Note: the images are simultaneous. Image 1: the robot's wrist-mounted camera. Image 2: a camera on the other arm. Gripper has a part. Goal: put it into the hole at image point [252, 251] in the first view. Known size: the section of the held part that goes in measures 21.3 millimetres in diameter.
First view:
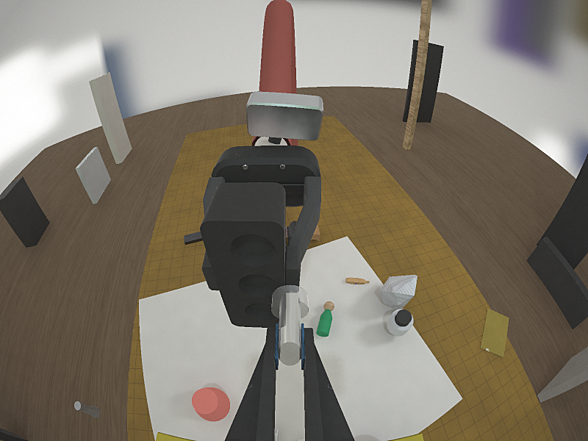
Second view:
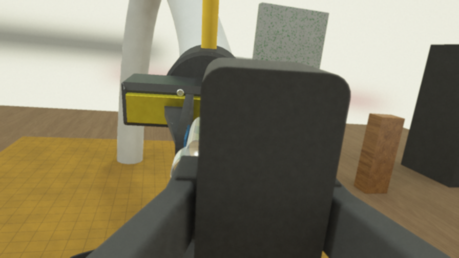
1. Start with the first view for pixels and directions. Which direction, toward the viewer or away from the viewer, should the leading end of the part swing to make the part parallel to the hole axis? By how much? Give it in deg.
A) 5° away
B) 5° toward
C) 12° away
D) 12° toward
B
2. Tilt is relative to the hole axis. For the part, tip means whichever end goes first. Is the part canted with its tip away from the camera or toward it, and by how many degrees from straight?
Tip away from the camera, 5°
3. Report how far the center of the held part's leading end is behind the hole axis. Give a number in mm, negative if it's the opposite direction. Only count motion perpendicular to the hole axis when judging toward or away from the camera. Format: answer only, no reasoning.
31
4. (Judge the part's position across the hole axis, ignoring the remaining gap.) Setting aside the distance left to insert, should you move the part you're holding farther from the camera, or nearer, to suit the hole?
Nearer
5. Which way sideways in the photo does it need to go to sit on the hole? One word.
left
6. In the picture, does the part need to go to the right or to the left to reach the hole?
It needs to go to the left.
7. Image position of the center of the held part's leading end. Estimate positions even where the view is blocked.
(290, 295)
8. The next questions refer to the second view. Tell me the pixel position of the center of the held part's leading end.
(194, 176)
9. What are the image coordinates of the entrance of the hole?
(244, 111)
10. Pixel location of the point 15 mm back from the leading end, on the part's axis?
(196, 161)
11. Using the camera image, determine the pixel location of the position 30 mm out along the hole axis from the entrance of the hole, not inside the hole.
(239, 96)
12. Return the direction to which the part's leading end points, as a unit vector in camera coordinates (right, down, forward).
[0.03, 0.37, -0.93]
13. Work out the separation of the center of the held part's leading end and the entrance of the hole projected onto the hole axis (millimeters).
6
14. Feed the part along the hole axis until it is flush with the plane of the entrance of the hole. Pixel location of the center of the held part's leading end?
(193, 182)
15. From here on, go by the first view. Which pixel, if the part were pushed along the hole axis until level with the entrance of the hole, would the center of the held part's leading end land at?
(290, 288)
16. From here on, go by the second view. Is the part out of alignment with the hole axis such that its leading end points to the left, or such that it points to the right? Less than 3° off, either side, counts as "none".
none
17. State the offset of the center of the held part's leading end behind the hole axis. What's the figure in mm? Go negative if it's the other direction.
31
